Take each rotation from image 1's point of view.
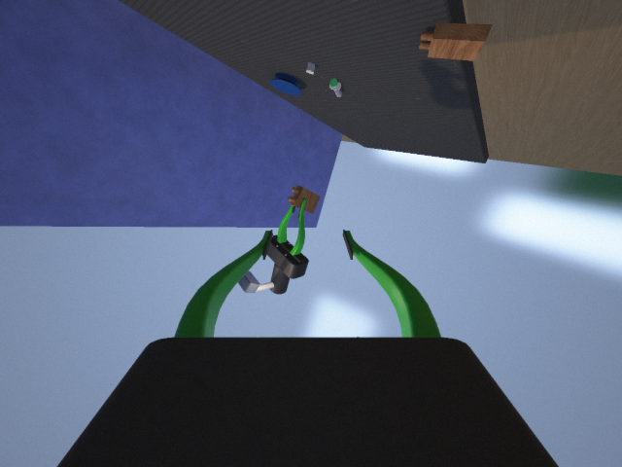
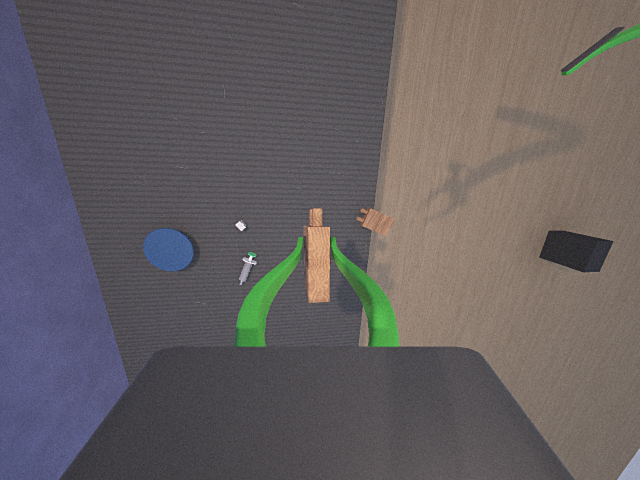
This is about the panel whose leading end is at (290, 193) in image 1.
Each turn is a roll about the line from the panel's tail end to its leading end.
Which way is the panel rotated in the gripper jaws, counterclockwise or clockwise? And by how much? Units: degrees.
counterclockwise, 8°
